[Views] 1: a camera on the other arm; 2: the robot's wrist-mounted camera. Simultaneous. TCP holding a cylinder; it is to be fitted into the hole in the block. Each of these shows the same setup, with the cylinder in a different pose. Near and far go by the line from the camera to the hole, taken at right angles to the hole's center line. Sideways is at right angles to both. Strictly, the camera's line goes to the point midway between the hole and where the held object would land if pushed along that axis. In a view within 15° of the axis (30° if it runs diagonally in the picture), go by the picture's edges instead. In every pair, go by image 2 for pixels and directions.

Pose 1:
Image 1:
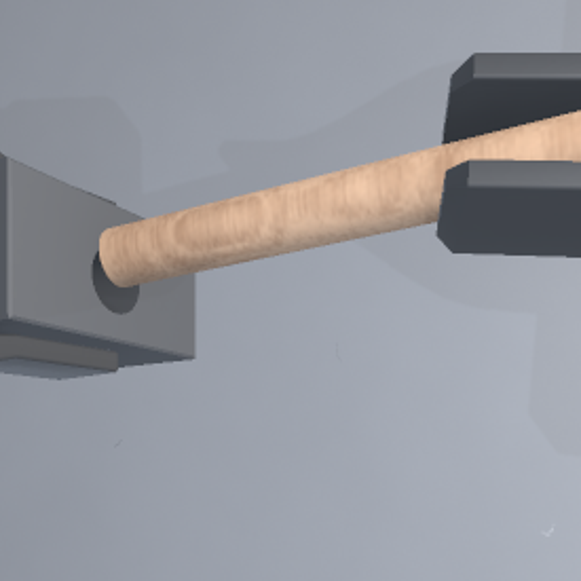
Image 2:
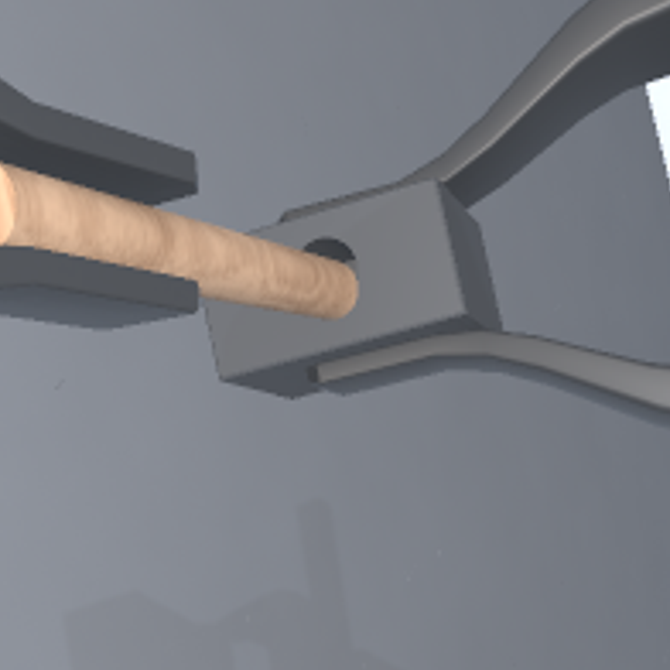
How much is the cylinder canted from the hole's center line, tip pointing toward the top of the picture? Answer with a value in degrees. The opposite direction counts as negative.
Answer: +7
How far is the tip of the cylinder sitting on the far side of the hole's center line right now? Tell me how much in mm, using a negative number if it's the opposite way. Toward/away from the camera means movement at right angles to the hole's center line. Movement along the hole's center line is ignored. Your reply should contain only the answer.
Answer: -2.2
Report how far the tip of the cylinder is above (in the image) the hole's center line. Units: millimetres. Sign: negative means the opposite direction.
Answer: -1.7
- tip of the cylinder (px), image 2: [330, 290]
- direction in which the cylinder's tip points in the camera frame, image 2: [0.30, -0.06, 0.95]
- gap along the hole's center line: 0.6 mm

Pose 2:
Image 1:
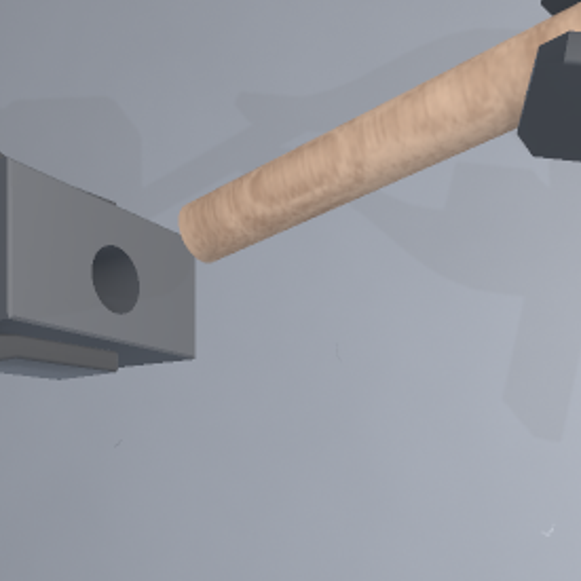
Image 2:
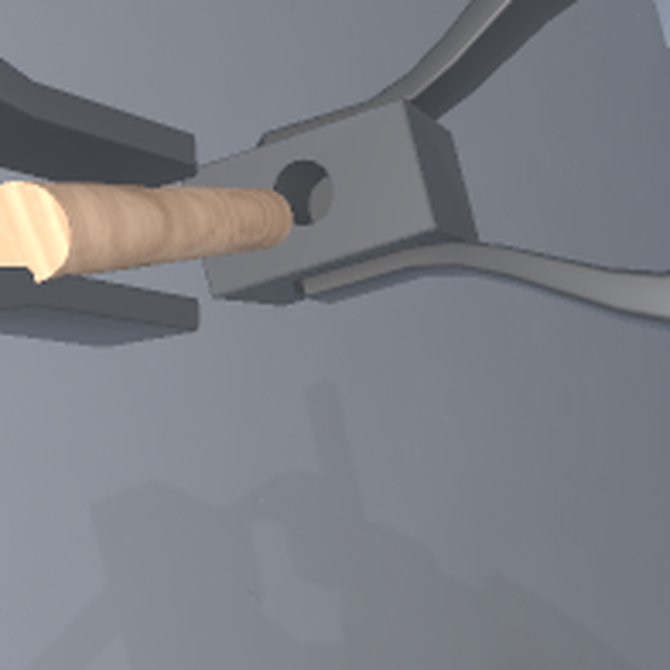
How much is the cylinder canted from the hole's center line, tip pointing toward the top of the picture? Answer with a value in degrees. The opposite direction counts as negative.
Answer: +5
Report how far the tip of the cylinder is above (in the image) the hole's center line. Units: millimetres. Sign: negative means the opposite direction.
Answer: -4.8
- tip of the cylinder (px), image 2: [263, 218]
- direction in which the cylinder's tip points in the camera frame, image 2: [0.10, -0.23, 0.97]
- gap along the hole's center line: 12.3 mm
